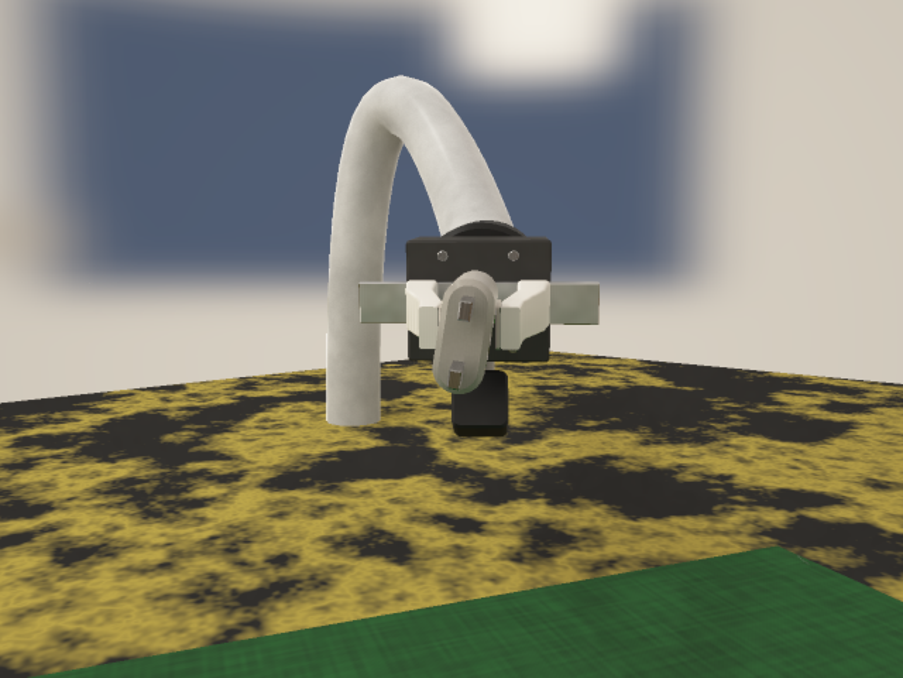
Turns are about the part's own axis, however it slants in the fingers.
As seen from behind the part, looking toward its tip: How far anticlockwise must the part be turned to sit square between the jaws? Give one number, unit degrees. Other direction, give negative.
-9

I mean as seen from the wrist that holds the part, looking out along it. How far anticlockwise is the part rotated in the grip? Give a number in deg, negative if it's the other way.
9

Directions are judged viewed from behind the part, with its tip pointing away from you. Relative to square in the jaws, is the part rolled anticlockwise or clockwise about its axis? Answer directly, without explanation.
anticlockwise
